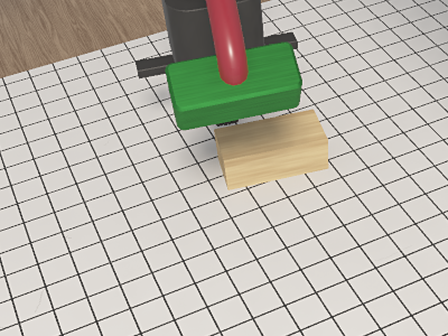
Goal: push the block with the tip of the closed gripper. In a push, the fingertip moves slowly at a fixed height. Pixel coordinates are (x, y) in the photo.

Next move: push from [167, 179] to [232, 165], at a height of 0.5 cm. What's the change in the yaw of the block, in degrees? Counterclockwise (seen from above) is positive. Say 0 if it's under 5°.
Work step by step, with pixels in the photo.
In the photo, it goes mostly right.
The center of mass is at [271, 149]. Projected to the push's height, it's at [272, 157].
The push's line passes through the center of mass.
Pushing right, through the center of mass, slides it with almost no turn.
Answer: 0
